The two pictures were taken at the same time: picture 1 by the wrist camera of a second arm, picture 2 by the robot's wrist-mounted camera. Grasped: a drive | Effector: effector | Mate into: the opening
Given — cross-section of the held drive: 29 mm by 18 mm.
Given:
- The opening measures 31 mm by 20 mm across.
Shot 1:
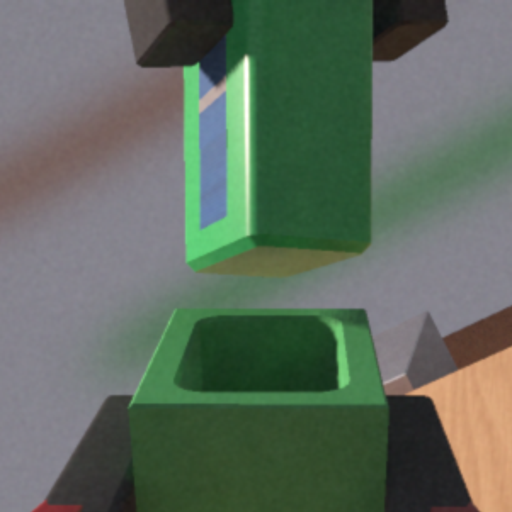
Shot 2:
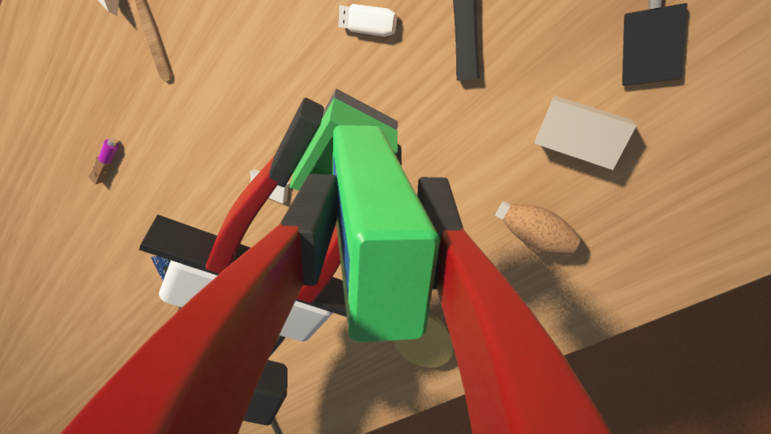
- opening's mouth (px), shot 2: (341, 171)

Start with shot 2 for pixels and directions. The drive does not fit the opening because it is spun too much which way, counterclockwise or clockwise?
counterclockwise
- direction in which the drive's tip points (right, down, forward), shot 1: [0.00, 1.00, 0.07]
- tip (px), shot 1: (273, 263)
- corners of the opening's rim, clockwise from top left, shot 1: (201, 316), (336, 316), (345, 390), (174, 390)
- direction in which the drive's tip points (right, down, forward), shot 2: [-0.16, -0.46, 0.88]
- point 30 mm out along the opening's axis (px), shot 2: (332, 224)

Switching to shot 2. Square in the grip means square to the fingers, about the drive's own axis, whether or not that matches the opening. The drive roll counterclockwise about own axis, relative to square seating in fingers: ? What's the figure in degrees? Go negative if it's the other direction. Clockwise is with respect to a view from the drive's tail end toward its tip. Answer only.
-3
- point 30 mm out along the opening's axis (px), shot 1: (261, 107)
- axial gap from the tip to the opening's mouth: 8.3 mm
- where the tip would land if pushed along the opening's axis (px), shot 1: (273, 320)
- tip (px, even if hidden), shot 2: (356, 162)

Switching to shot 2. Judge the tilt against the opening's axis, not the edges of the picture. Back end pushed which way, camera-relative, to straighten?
Away from the camera.
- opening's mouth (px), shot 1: (265, 349)
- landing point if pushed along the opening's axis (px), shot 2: (358, 149)

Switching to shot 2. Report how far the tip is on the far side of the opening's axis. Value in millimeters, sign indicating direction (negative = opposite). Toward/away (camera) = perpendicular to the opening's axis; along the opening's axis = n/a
-12.4

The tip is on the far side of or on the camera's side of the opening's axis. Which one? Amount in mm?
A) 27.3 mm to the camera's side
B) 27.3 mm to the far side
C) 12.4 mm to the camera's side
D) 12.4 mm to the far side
C
